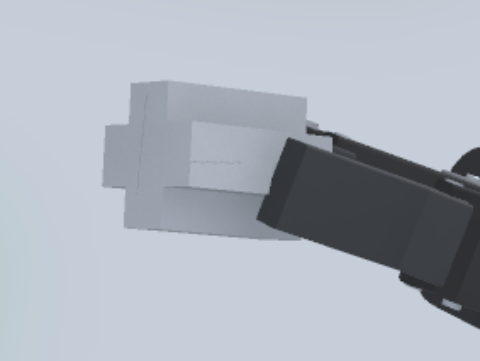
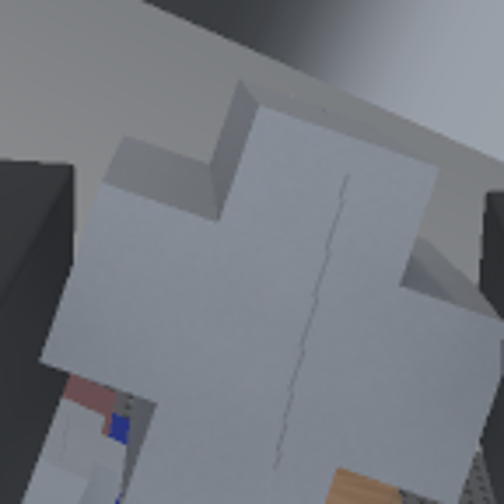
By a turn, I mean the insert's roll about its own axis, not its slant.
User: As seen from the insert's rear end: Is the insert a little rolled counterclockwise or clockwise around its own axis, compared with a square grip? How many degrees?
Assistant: Clockwise, 16°
